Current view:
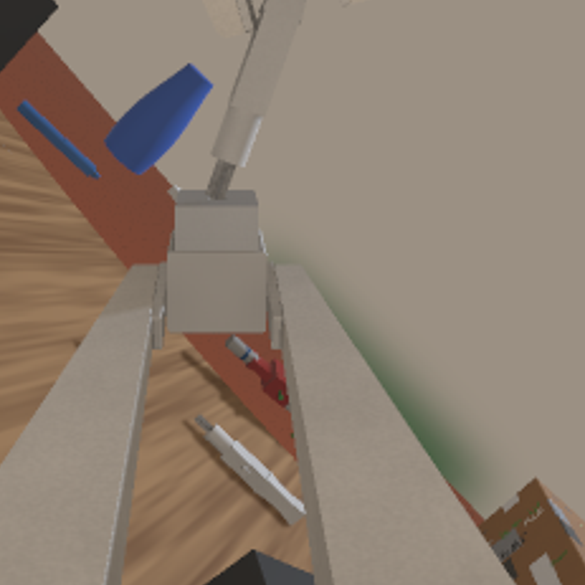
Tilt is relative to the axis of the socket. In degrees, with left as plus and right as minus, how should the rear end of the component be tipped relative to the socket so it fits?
+19.9°
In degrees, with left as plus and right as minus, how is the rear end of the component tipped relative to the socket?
-19.9°
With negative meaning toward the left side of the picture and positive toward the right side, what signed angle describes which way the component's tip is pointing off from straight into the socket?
-19.9°
